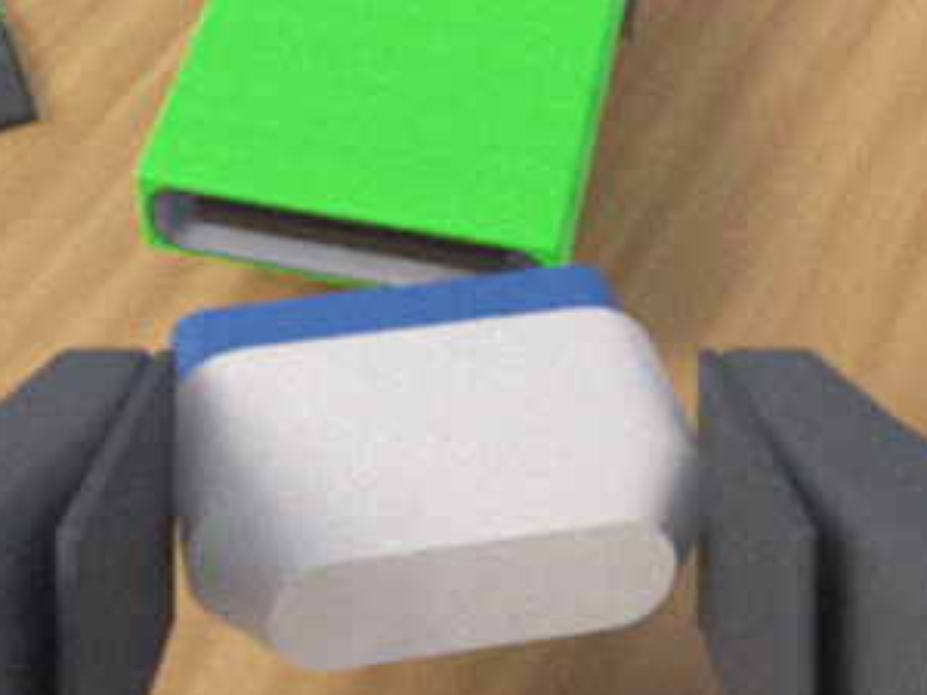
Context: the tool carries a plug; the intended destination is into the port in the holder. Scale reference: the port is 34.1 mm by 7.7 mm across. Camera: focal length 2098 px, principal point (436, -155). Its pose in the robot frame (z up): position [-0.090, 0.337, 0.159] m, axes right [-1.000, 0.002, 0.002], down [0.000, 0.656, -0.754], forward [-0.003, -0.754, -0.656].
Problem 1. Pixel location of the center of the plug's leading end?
(392, 324)
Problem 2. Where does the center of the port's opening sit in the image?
(344, 248)
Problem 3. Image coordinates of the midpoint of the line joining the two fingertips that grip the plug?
(436, 483)
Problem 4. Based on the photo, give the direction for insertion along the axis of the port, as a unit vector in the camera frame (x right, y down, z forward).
[0.22, -0.64, 0.74]
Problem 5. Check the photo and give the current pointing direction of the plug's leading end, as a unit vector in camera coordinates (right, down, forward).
[-0.20, -0.39, 0.90]
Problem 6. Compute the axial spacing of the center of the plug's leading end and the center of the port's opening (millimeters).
14.0
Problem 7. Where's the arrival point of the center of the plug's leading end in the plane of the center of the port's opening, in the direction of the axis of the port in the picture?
(432, 184)
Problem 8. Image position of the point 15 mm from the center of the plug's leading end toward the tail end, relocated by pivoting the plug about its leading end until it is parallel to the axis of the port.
(343, 496)
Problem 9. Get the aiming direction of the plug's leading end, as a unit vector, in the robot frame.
[0.20, -0.93, -0.30]
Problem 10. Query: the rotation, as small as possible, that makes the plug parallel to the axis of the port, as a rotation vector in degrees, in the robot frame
[-18, 4, -24]
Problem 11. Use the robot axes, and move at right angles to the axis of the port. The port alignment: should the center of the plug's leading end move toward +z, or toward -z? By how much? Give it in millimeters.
10.4 mm -z
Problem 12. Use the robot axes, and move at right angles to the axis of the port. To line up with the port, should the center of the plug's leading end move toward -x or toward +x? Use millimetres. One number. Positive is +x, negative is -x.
7.4
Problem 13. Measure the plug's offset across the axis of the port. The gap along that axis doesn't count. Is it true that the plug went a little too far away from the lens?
No
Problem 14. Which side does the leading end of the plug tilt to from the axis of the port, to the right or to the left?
left
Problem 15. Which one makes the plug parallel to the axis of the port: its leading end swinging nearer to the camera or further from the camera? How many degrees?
23.2° nearer
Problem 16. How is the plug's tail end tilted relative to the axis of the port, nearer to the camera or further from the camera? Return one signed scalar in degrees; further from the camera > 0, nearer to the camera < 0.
-23.2
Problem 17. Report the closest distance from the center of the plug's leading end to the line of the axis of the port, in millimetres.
12.8
